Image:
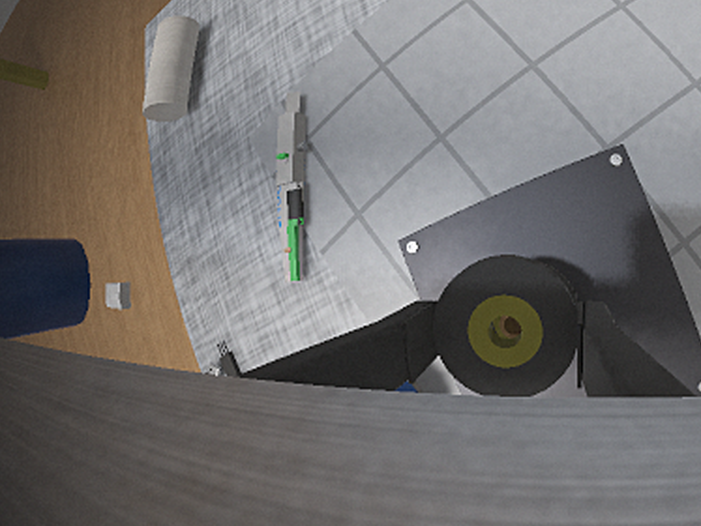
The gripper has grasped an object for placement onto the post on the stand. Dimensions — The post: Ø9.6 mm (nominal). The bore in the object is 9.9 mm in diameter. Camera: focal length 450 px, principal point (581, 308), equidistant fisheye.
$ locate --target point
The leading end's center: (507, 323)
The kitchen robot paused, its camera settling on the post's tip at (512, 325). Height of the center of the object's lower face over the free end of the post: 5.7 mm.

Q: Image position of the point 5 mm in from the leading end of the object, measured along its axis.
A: (506, 327)
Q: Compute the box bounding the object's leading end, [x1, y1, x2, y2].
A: [440, 254, 577, 387]
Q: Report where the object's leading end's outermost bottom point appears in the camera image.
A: (510, 387)
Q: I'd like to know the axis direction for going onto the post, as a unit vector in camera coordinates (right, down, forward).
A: [0.00, -0.10, 0.99]
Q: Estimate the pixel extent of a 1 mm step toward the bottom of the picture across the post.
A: 3.0
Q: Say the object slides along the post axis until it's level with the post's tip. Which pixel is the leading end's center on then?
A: (510, 321)
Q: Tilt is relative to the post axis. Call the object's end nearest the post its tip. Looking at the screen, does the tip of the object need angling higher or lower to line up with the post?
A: Lower
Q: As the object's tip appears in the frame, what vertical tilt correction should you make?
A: Tip tilted down
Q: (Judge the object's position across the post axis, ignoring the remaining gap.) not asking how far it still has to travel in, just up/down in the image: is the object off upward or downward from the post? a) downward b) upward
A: b
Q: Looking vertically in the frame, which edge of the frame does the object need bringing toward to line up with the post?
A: The bottom edge
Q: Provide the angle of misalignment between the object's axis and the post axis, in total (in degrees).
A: 8°
